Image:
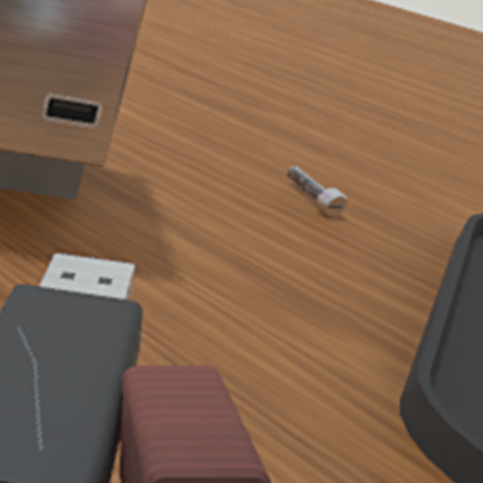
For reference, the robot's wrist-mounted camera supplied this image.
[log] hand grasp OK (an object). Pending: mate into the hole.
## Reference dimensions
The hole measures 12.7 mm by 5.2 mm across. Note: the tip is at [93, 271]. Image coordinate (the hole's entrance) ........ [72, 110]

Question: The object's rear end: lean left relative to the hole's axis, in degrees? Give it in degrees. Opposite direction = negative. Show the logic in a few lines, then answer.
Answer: Tip at [93, 271]
30 mm back along its center line: [41, 410]
If it were straight, that would be at [119, 426]
The difference has a component of 74.4 px left
At about 9.07 px/mm, that's 74.4 / 9.07 = 8.2 mm
Its rear end leans asin(8.2 / 30) = 16° that way, so its tip points right
=> 16
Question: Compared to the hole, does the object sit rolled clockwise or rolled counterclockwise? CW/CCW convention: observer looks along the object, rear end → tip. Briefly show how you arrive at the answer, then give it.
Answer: Across its tip, its midline runs from [54, 265] to [134, 276]
Matched to the hole, that would run from [55, 259] to [133, 283]
So it's rolled about 11° counterclockwise
=> Counterclockwise
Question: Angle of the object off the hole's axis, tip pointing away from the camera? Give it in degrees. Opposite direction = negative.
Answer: 6
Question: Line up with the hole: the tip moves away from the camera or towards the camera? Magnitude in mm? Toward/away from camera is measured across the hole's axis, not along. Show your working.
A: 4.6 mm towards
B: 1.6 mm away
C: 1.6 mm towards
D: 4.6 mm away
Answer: Tip at [93, 271], hole at [72, 110]
Gap along the axis ≈ 76.5 mm
Pushed straight in, it lands at [64, 94]
Its miss has a component of 17.4 px towards the camera
Scale that way ≈ 3.8 px/mm
Offset = 17.4 / 3.8 = 4.6 mm
=> D
